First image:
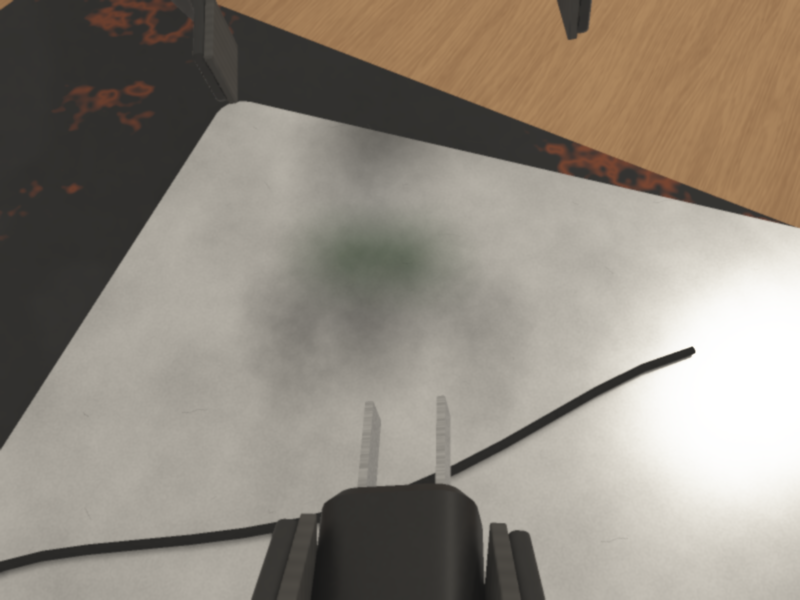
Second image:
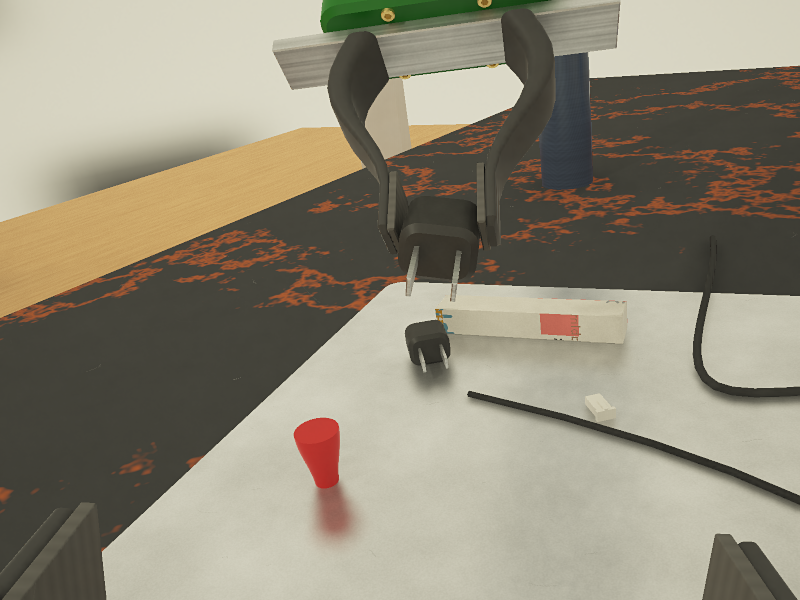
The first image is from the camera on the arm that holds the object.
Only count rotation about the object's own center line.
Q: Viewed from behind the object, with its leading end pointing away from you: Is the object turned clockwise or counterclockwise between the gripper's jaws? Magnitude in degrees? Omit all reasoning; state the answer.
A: Counterclockwise, 12°
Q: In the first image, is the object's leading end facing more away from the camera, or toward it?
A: Away
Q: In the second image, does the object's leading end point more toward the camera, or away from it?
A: Toward
